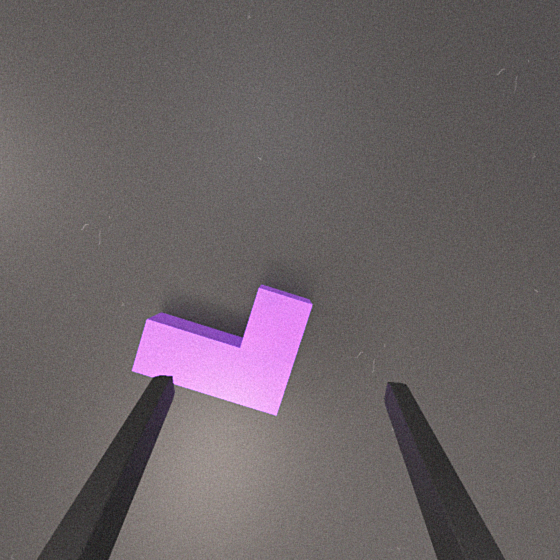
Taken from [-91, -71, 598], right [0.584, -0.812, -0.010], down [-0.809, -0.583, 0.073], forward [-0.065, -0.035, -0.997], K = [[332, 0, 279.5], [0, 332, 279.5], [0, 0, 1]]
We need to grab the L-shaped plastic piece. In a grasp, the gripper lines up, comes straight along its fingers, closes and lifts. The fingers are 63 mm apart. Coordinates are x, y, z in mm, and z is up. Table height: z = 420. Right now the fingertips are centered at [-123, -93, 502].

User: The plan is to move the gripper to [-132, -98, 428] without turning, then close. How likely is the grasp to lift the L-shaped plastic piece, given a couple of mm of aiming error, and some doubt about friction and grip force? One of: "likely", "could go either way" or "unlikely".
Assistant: unlikely

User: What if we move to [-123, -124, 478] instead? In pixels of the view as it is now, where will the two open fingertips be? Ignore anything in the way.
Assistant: [262, 407] and [432, 412]

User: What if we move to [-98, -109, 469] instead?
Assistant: [271, 324] and [432, 328]

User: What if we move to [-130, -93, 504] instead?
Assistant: [157, 404] and [373, 411]

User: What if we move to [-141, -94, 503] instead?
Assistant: [141, 435] and [352, 442]

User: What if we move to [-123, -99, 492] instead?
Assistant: [198, 383] and [391, 389]

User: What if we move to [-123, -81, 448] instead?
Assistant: [190, 323] and [327, 327]

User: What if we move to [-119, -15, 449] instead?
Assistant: [75, 231] and [215, 235]
